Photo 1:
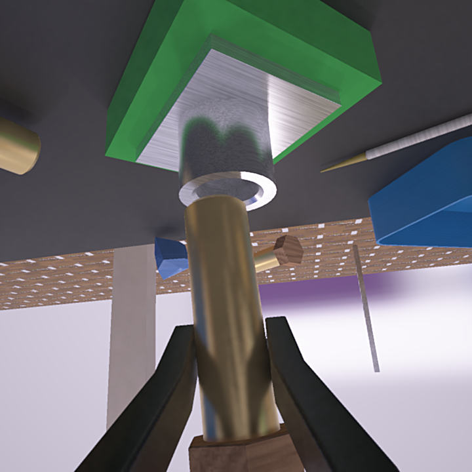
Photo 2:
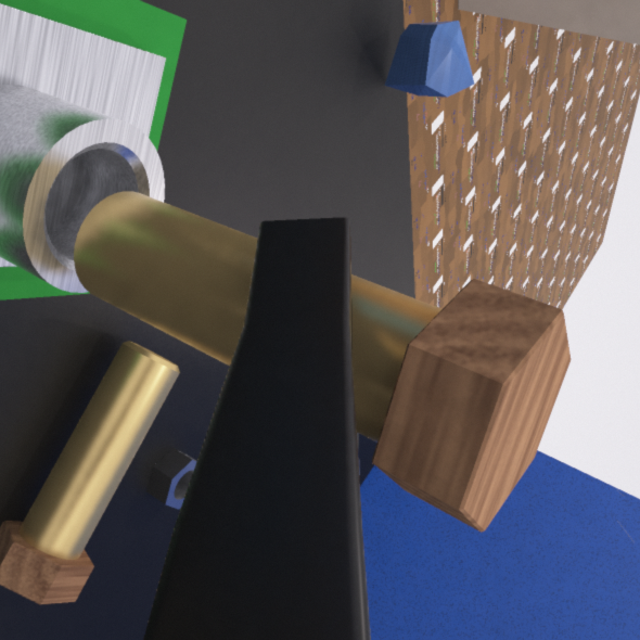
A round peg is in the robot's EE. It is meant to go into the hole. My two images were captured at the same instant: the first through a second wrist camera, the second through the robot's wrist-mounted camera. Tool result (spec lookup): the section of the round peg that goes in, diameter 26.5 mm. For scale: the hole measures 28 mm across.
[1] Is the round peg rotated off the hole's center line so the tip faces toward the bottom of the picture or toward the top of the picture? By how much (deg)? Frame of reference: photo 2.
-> Down, 1 degree
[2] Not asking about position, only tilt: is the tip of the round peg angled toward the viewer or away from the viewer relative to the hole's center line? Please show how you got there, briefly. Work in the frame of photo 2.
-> Tip at (115, 243)
50 mm back along its center line: (276, 316)
If it were straight, that would be at (283, 322)
The difference has a component of 8.5 px toward the viewer
At about 2.37 px/mm, that's 8.5 / 2.37 = 3.6 mm
Its rear end leans asin(3.6 / 50) = 4° that way, so its tip points away from the viewer
Final answer: Away
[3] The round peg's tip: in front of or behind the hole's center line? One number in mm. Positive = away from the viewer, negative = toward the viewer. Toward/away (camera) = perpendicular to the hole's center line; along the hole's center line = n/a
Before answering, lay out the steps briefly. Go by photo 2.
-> Photo 2: tip at (115, 243), hole at (100, 209)
Photo 1: tip at (214, 206), hole at (227, 195)
Let g be the gap along the axis, d the offset away from photo 2's camera, and s the offset downward in photo 2
s ≈ 6.0 mm
In photo 2 it looks 6.3 mm out along the axis: 0.71 g + 0.71 d - 0.02 s = 6.3
In photo 1 it looks -5.9 mm across the axis (right is positive): -0.76 d - 0.65 s = -5.9
Solving: g = 6.4 mm, d = 2.6 mm
Final answer: 2.6
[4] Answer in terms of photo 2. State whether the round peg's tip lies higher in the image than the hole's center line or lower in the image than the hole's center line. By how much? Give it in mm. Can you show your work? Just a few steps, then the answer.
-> Tip at (115, 243), hole at (100, 209)
Gap along the axis ≈ 6.4 mm
Pushed straight in, it lands at (97, 235)
Its miss has a component of 24.8 px toward the bottom of the picture
Scale that way ≈ 4.17 px/mm
Offset = 24.8 / 4.17 = 5.9 mm
Final answer: Lower, 5.9 mm
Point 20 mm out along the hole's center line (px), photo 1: (230, 238)
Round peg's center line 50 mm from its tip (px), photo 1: (229, 325)
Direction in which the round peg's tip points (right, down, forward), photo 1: [-0.13, -0.93, 0.35]
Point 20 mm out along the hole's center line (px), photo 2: (160, 236)
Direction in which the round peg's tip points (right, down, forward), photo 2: [-0.78, -0.35, 0.51]
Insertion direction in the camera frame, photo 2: [-0.81, -0.38, 0.45]
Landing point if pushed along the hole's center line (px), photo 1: (214, 193)
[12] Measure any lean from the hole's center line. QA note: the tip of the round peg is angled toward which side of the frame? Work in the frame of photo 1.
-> Left
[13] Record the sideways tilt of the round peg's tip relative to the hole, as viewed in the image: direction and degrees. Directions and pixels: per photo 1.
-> Left, 4°
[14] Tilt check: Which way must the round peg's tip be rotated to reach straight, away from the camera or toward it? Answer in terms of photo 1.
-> The tip must be rotated 2° toward the camera.
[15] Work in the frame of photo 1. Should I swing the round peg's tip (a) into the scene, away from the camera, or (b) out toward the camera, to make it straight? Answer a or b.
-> b
